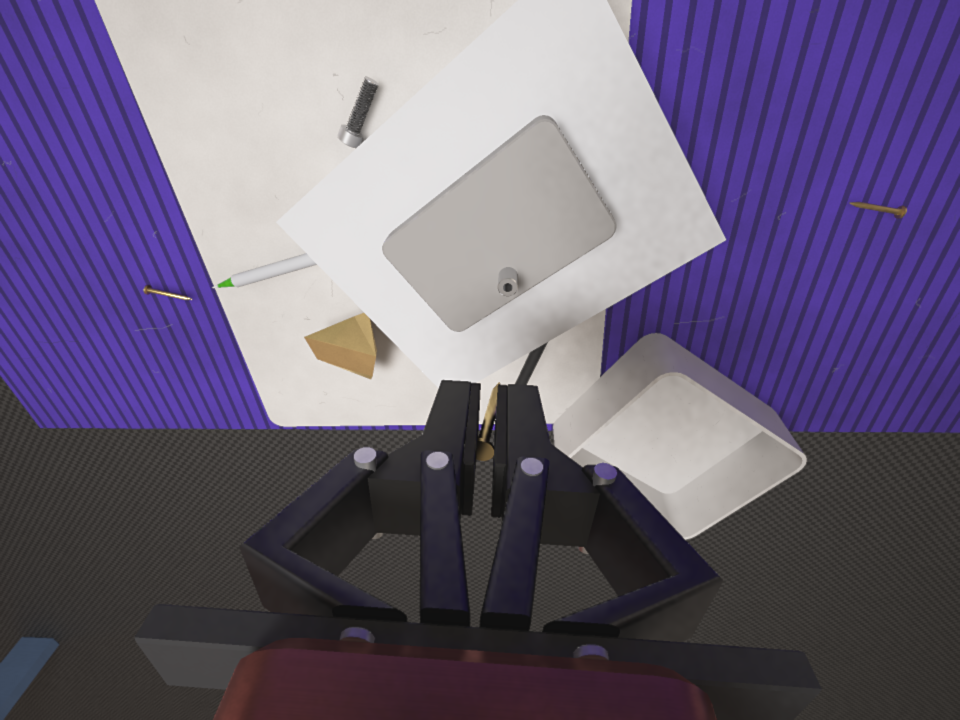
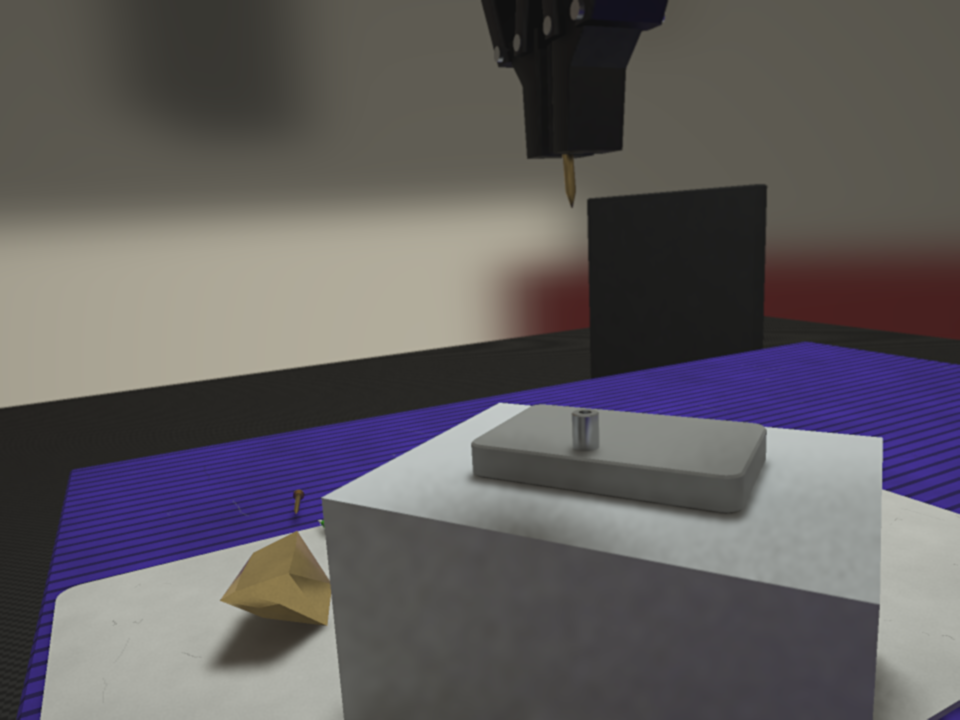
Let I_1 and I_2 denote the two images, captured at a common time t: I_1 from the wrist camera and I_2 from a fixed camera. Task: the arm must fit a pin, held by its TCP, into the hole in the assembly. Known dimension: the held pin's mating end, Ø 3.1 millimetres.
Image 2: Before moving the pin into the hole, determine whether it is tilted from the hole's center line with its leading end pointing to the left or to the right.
right

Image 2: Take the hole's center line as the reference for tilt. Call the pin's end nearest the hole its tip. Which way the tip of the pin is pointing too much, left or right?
It points too much to the right.
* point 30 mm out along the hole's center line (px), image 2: (582, 315)
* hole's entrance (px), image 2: (585, 412)
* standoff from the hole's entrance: 61.6 mm
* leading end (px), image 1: (499, 382)
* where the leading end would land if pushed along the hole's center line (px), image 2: (577, 411)
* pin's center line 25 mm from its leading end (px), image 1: (484, 438)
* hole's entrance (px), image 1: (507, 287)

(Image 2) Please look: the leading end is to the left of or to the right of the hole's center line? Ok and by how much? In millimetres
left, 2.4 mm

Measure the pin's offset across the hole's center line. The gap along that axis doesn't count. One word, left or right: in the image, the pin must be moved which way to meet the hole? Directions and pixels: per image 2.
right
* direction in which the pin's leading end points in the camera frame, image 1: [0.19, -0.54, 0.82]
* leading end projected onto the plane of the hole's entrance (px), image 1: (503, 291)
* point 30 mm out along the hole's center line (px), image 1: (506, 324)
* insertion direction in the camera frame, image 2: [0.05, 0.98, 0.19]

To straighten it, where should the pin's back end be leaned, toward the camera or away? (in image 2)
It should be leaned toward the camera.

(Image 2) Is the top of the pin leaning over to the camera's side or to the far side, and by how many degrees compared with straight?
To the far side, 7 degrees.
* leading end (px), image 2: (572, 207)

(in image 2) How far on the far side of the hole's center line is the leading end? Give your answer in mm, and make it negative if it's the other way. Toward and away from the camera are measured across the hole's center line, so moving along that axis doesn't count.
+0.4

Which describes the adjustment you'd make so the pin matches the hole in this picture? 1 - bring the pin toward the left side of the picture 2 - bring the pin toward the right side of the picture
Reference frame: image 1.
2
